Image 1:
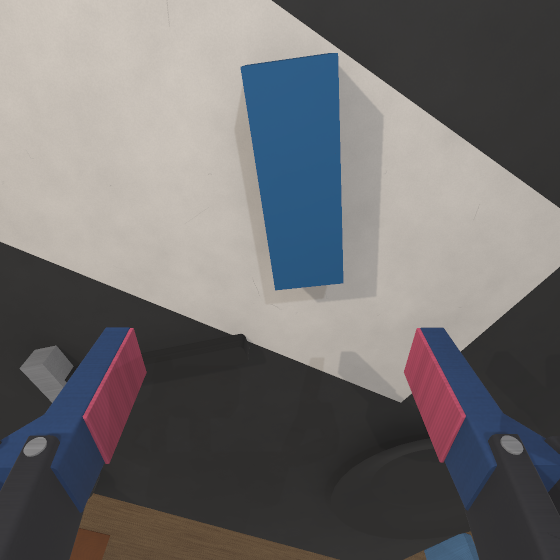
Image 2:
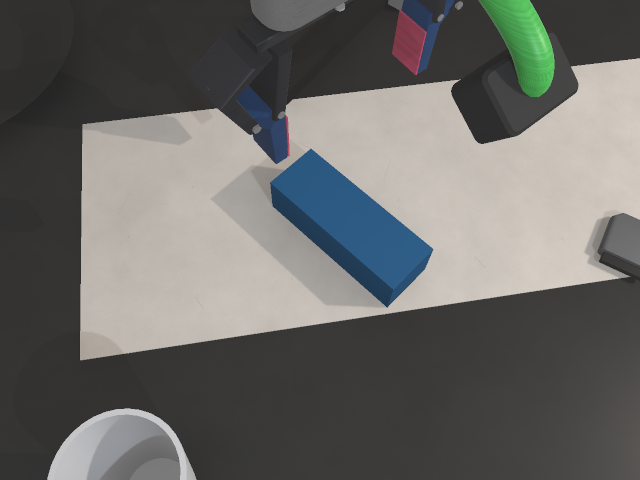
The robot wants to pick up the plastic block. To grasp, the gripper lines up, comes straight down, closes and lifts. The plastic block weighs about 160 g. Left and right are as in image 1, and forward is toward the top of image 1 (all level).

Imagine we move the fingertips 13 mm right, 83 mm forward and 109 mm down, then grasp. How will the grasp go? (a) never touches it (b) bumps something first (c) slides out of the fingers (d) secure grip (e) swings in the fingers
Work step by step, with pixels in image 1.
Open fingertips: [202, 72] and [399, 74]
Their height above the table: 10 mm
Way in: clear.
The fingers overlap it by 25 mm from their tips.
Width at the pads: 42 mm
Once gripped, the pads press on it head-on.
Weight: about 160 g
Center of mass: [298, 183], 54 mm horizontally from the middle of where it's gripped
The pads can hold that.
Answer: d

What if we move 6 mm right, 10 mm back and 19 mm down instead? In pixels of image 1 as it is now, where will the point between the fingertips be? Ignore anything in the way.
[290, 335]

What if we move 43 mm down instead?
[275, 285]

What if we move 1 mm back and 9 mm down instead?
[275, 336]

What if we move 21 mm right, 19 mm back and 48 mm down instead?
[316, 310]
